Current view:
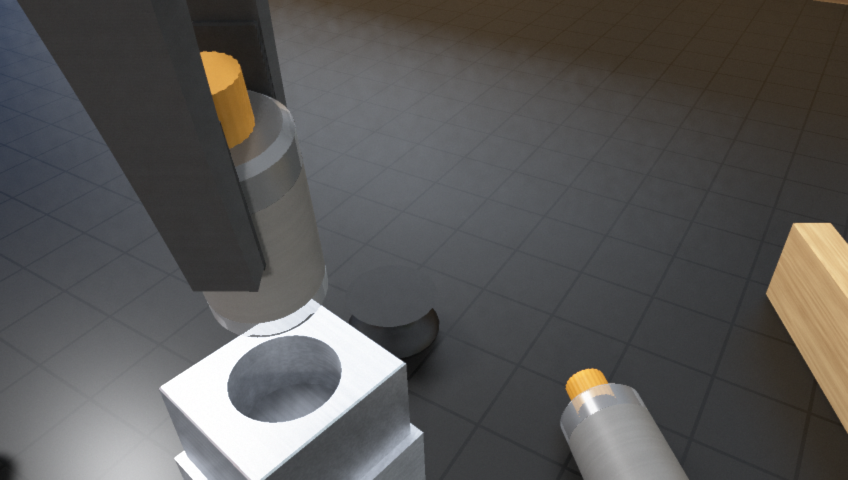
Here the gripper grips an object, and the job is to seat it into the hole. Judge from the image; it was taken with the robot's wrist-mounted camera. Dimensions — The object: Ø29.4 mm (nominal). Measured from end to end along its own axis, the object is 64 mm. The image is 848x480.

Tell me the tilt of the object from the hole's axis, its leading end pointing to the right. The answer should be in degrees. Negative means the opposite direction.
3
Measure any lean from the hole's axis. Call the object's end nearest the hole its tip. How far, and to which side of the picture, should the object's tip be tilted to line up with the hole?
3° to the left
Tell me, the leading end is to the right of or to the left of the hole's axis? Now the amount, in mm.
1 mm right
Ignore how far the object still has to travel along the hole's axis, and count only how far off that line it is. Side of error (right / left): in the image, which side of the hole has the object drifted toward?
Right
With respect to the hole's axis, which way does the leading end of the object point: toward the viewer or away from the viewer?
away
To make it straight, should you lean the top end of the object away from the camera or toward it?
away
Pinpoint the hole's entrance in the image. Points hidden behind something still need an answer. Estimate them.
(284, 375)
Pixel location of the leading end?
(270, 292)
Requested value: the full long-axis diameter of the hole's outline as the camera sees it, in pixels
117
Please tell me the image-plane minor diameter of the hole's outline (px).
84
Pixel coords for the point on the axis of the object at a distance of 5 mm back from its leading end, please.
(266, 280)
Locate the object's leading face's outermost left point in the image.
(220, 306)
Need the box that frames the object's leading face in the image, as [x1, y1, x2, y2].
[219, 254, 321, 335]
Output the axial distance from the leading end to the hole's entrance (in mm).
31
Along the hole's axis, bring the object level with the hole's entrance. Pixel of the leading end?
(289, 376)
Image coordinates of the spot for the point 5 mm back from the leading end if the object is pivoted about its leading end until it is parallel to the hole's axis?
(267, 277)
